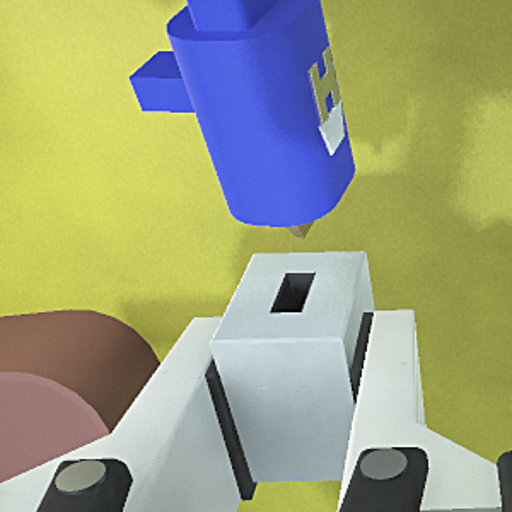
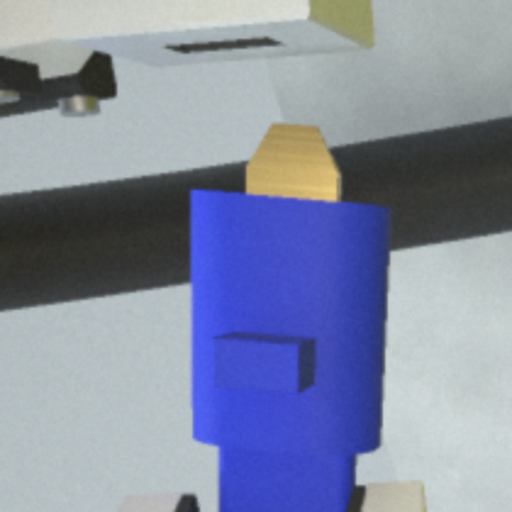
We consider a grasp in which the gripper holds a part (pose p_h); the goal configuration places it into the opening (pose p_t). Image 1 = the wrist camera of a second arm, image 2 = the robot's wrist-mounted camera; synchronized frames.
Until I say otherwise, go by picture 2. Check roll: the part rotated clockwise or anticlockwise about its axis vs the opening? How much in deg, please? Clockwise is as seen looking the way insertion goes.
Clockwise, 11°

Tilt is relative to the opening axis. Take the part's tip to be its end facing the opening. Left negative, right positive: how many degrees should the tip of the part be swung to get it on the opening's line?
-7°

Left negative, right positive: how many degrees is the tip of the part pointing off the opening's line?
7°
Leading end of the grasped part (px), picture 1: [305, 229]
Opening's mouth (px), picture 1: [293, 292]
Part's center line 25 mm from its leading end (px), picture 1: [251, 32]
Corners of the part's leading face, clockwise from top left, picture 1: [306, 220], [314, 220], [304, 237], [296, 237]
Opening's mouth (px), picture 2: [224, 45]
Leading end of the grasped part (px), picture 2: [295, 125]
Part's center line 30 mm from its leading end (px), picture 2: [288, 464]
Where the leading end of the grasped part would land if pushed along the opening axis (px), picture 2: [287, 44]
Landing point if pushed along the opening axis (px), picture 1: [314, 271]
